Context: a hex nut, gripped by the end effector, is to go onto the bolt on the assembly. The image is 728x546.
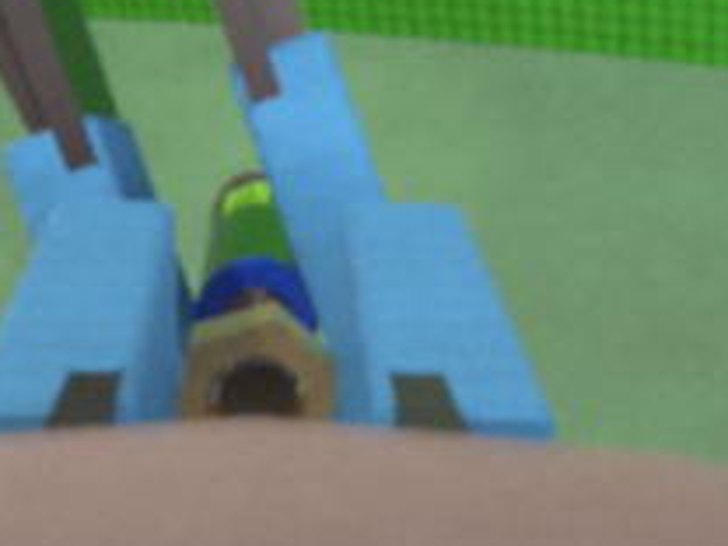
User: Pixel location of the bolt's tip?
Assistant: [256, 400]
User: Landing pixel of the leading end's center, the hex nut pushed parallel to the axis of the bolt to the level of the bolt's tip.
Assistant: [256, 370]
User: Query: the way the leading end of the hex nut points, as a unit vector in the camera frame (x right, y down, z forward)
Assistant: [0.01, -0.29, 0.96]
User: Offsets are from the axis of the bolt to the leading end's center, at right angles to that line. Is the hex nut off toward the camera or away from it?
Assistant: toward
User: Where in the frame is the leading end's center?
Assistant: [256, 379]
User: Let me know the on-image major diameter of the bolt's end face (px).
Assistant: 85 px
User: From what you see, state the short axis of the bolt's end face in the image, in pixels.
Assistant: 81 px
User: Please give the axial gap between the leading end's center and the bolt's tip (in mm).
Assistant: 2.2 mm
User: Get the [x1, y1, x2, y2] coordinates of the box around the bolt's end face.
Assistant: [214, 359, 298, 440]
